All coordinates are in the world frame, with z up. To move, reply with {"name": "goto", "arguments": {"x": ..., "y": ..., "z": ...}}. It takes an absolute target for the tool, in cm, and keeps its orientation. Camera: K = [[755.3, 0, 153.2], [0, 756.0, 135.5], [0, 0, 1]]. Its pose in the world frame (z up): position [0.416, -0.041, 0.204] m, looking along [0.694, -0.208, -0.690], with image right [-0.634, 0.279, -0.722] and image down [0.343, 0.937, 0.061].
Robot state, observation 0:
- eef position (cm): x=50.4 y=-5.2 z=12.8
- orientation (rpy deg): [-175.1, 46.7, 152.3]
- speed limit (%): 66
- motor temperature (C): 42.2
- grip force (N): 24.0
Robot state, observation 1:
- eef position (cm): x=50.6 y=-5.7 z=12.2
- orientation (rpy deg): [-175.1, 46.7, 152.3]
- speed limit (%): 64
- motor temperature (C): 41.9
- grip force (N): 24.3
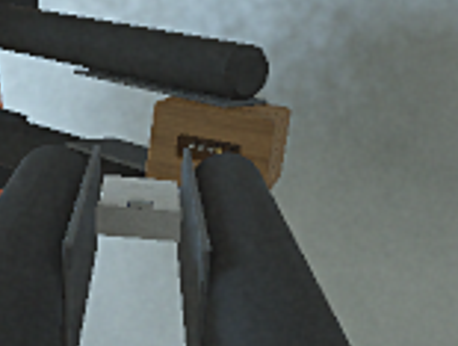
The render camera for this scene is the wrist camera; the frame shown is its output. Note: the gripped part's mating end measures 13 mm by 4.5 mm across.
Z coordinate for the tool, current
12.2 cm

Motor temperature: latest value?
41.9 C

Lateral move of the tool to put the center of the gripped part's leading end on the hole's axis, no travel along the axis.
{"name": "goto", "arguments": {"x": 49.9, "y": -5.8, "z": 11.9}}

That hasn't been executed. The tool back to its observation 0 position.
{"name": "goto", "arguments": {"x": 50.4, "y": -5.2, "z": 12.8}}
